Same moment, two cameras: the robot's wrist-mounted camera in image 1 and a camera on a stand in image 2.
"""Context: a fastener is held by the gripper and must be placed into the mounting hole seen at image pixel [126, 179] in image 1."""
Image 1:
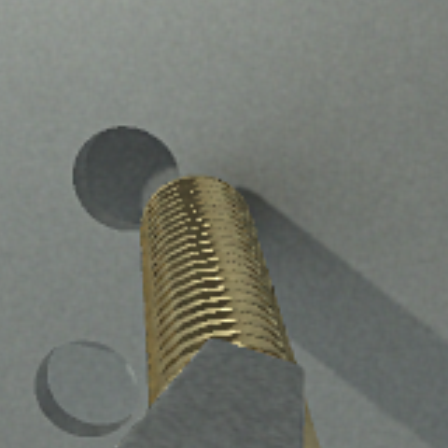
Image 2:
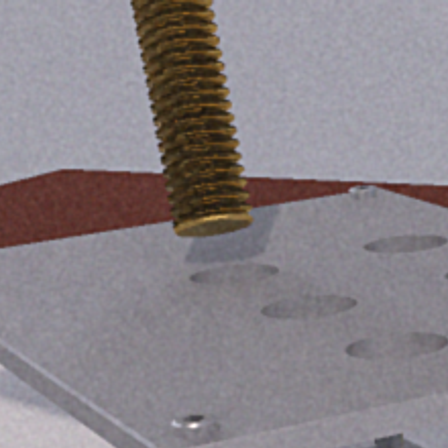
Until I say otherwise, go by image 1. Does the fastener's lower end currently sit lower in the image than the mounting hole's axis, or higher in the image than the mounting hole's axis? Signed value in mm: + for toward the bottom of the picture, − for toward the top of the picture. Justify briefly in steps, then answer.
Tip at [195, 221], mounting hole at [126, 179]
Gap along the axis ≈ 4.9 mm
Pushed straight in, it lands at [207, 210]
Its miss has a component of 31.2 px toward the bottom of the picture
Scale that way ≈ 8.36 px/mm
Offset = 31.2 / 8.36 = 3.7 mm
Final answer: +3.7
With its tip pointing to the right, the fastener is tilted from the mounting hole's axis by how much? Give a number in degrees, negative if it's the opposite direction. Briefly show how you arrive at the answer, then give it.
Tip at [195, 221]
20 mm back along its center line: [210, 305]
If it were straight, that would be at [132, 279]
The difference has a component of 71.7 px to the right
At about 10.73 px/mm, that's 71.7 / 10.73 = 6.7 mm
Its tail end leans asin(6.7 / 20) = 20° that way, so its tip points to the left
Final answer: -20
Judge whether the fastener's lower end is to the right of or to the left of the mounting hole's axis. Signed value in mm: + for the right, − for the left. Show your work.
Tip at [195, 221], mounting hole at [126, 179]
Gap along the axis ≈ 4.9 mm
Pushed straight in, it lands at [207, 210]
Its miss has a component of 79.2 px to the right
Scale that way ≈ 8.57 px/mm
Offset = 79.2 / 8.57 = 9.2 mm
Final answer: +9.2
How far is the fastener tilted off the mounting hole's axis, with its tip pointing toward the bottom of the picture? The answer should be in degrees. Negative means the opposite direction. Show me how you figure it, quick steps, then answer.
Tip at [195, 221]
20 mm back along its center line: [210, 305]
If it were straight, that would be at [132, 279]
The difference has a component of 30.9 px toward the bottom of the picture
At about 10.28 px/mm, that's 30.9 / 10.28 = 3.0 mm
Its tail end leans asin(3.0 / 20) = 9° that way, so its tip points toward the top of the picture
Final answer: -9
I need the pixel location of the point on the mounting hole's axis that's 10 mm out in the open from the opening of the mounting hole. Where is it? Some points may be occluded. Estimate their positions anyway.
[92, 200]
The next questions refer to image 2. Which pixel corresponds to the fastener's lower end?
[214, 228]
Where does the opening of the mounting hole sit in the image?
[234, 274]
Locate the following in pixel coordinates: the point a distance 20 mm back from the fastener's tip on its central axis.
[189, 94]
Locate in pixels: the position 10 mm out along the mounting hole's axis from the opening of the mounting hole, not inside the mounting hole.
[225, 204]
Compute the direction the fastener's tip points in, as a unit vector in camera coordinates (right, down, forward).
[0.19, 0.98, -0.03]
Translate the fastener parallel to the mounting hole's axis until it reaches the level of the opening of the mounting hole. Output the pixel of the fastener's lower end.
[218, 261]
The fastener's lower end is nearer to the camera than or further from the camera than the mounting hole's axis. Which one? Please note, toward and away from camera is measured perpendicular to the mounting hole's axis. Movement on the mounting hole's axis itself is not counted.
Further
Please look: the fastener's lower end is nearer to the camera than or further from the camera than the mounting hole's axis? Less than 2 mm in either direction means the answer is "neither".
Further
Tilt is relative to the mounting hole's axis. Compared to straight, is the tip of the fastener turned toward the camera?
Yes
